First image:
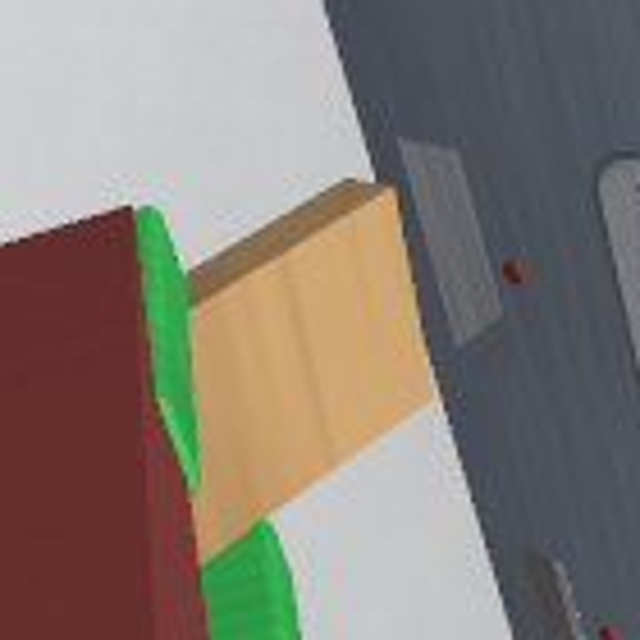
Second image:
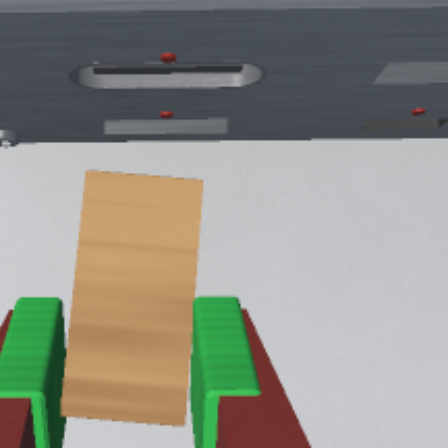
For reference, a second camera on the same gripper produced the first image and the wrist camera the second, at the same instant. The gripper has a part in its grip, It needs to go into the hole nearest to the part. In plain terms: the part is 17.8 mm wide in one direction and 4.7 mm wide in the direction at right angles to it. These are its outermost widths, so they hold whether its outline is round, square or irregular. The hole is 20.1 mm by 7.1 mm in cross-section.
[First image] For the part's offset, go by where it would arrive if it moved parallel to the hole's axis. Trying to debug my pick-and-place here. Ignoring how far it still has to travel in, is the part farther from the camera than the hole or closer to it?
Closer
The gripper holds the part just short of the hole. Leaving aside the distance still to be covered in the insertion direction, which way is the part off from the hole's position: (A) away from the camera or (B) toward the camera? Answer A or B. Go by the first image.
B
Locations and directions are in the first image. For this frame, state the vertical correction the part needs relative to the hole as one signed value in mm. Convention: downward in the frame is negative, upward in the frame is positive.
-0.7 mm
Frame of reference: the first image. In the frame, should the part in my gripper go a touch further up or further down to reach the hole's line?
down
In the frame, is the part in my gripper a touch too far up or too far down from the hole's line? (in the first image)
up
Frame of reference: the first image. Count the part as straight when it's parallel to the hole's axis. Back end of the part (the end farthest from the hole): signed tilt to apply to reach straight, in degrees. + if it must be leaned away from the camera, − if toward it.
7°
